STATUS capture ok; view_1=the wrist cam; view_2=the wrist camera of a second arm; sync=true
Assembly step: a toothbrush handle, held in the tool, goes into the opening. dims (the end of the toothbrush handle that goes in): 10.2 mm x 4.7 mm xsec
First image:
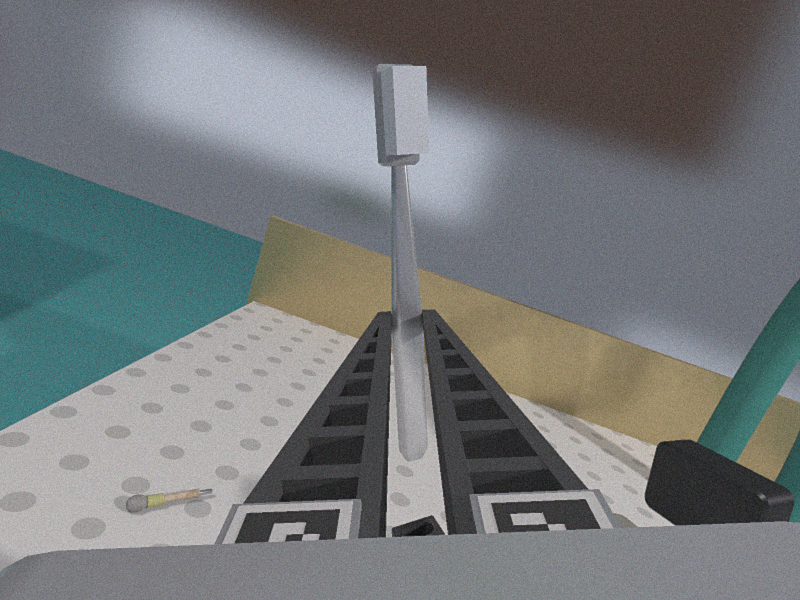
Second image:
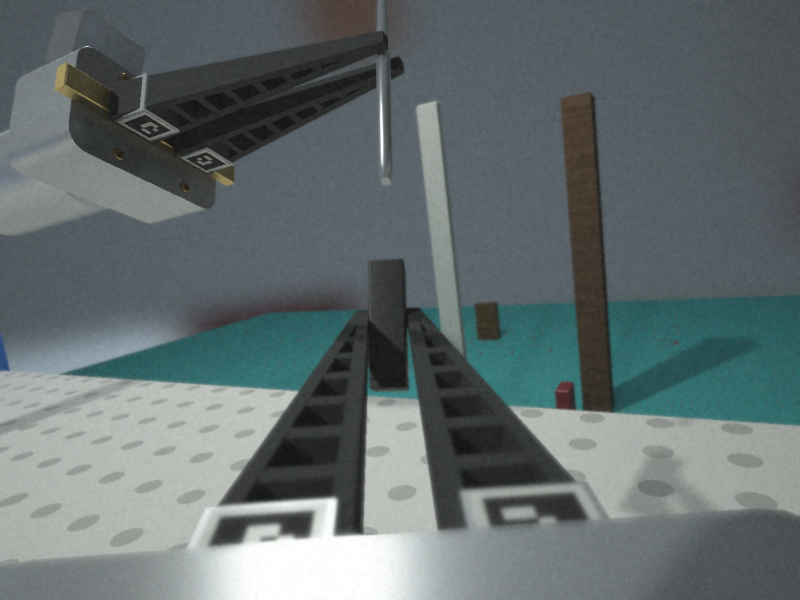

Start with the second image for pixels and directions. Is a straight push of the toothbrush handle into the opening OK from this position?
Yes. It's lined up and straight, so push it straight in.
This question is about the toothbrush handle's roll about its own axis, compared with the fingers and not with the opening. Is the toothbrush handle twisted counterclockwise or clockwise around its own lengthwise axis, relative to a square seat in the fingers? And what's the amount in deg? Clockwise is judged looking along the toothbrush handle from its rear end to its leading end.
counterclockwise, 21 deg
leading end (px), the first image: (414, 457)
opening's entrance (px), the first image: (417, 530)
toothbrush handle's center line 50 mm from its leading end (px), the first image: (406, 317)
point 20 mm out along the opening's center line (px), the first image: (415, 482)
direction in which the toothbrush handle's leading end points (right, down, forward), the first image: [0.05, 0.96, 0.29]
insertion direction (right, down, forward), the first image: [0.05, 0.96, 0.29]
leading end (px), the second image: (385, 181)
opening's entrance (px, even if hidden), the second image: (387, 266)
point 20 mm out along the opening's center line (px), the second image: (386, 208)
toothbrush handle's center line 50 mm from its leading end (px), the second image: (383, 52)
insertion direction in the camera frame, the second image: [0.02, 0.97, -0.23]
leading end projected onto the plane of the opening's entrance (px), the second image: (387, 266)
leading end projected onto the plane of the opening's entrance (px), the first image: (417, 530)
